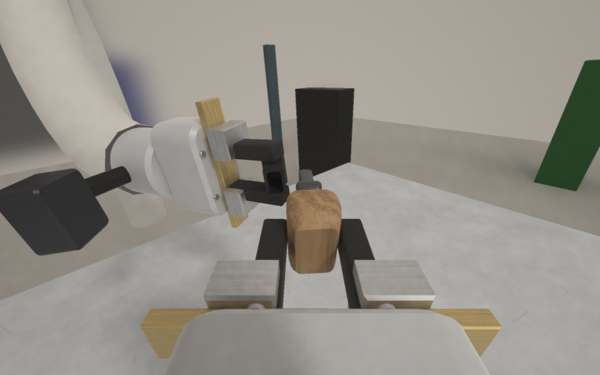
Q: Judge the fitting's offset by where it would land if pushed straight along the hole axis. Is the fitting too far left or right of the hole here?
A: right
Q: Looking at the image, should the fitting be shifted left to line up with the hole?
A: Yes
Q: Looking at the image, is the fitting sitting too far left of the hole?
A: No
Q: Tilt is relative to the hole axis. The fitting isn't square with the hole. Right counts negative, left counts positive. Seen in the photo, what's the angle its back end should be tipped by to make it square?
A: -3°
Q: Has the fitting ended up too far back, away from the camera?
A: No
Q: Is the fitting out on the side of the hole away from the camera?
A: No
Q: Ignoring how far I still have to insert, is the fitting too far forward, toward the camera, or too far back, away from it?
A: It's too far forward.
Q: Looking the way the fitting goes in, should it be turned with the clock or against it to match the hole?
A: Against it
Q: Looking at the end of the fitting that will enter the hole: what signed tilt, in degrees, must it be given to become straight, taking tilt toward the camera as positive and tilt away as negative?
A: -8°
